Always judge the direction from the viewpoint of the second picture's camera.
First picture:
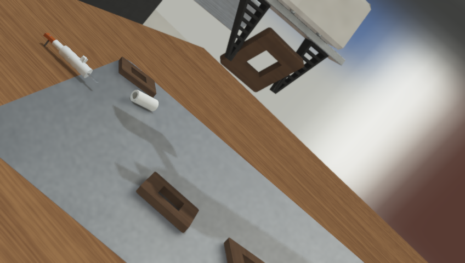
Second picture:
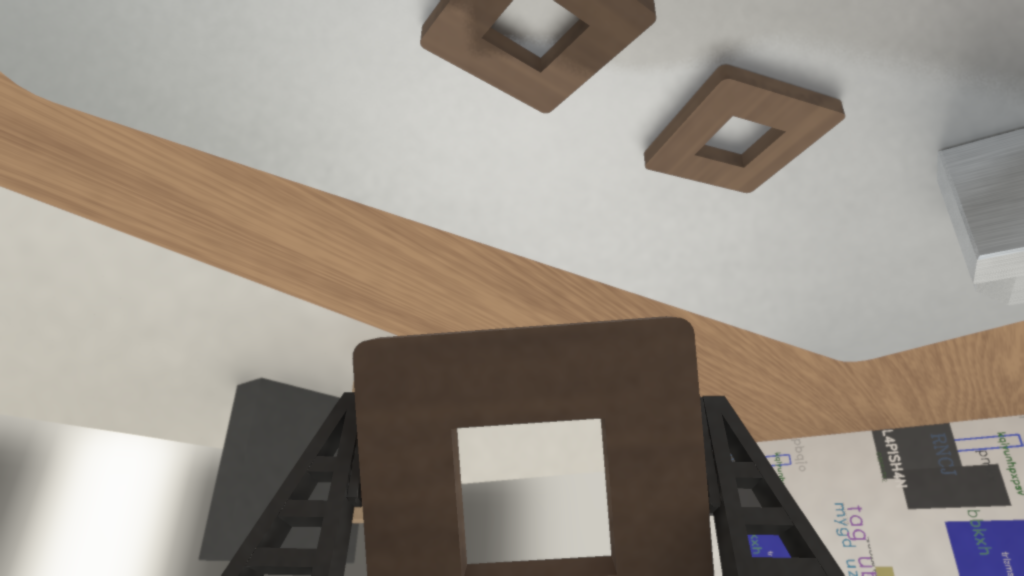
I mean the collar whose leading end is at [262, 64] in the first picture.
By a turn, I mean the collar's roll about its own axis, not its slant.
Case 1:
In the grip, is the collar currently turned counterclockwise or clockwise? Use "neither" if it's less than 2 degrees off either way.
Counterclockwise

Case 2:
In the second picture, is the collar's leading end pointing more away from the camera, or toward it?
Away
